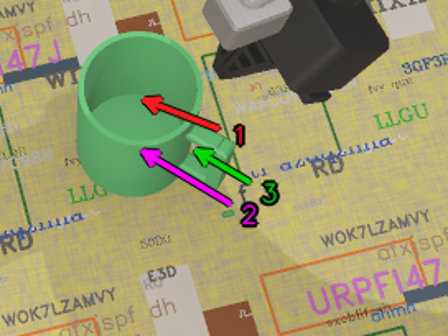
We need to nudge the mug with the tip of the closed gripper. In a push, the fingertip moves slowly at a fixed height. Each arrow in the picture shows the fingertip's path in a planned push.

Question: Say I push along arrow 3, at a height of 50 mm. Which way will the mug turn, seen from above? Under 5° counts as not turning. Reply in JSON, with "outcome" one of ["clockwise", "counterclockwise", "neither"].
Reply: {"outcome": "neither"}
